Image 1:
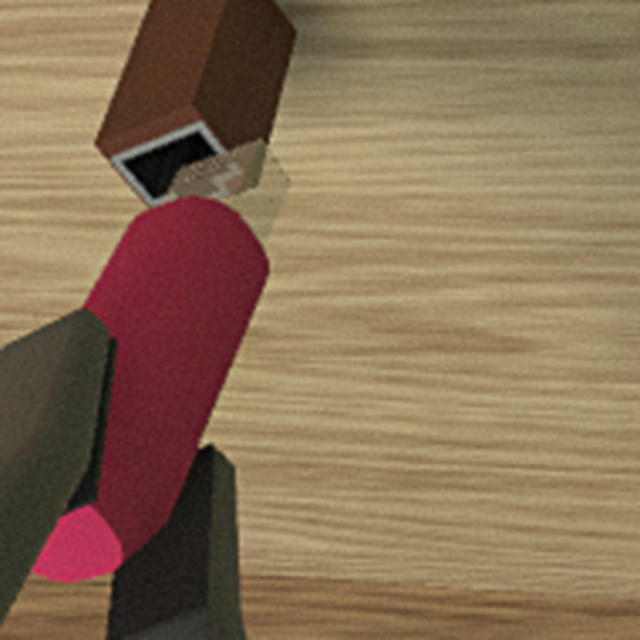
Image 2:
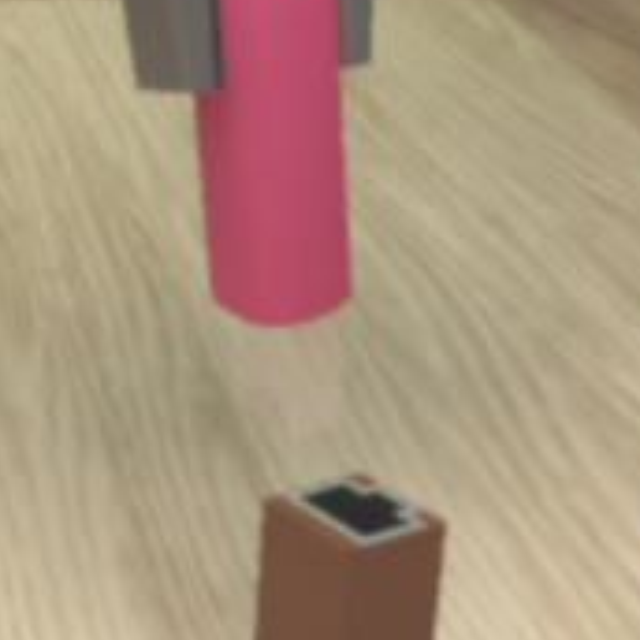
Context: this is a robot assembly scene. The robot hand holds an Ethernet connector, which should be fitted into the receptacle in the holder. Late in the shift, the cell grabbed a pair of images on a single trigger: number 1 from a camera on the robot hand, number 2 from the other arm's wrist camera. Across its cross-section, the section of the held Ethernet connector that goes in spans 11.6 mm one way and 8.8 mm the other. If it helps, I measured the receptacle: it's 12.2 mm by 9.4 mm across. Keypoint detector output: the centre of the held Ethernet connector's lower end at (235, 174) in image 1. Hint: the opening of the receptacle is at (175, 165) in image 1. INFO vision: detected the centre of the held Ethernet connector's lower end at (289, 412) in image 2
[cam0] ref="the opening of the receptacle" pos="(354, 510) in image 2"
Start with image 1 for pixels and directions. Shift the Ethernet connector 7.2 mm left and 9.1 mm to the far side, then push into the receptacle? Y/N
No. Swing the Ethernet connector's tail end 7° right and 6° to the far side, pivoting on its tip. Then make that move, and guide it straight in.
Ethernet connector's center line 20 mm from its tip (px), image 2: (278, 257)
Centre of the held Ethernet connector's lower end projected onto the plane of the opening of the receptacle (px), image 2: (285, 474)
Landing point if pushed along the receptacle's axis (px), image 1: (248, 130)
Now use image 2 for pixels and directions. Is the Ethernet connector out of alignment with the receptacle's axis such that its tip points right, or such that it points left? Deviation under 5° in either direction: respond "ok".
Right
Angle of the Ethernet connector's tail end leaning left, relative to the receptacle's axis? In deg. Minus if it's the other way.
7
